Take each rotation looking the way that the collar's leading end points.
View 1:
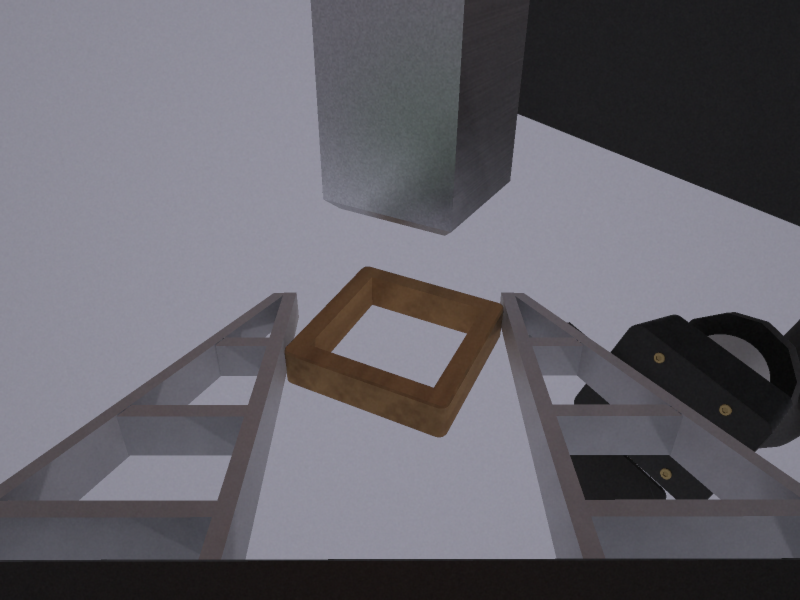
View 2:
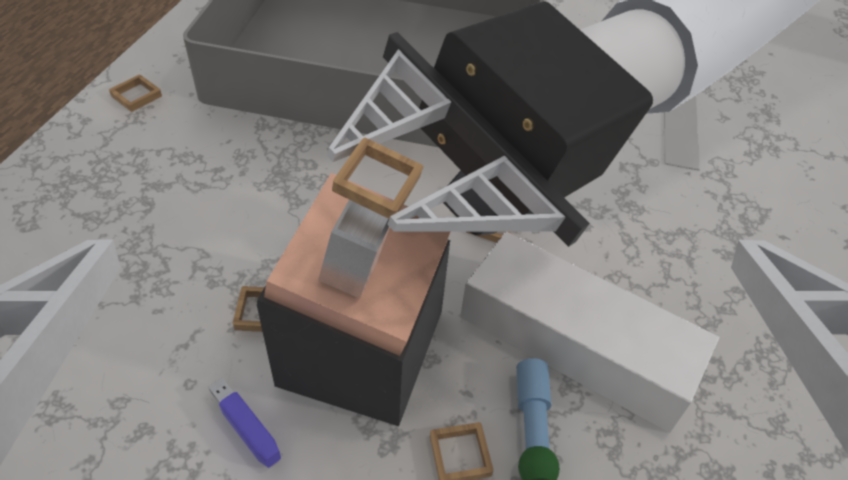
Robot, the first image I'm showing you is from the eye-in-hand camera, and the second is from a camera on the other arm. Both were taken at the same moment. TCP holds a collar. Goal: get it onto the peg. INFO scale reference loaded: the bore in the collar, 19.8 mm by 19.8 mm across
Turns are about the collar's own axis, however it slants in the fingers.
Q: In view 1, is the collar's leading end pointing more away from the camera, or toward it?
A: Toward
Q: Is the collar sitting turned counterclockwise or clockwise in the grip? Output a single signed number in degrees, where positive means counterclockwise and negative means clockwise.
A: 26
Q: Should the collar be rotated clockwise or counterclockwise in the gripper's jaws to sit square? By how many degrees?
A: Clockwise, 26°
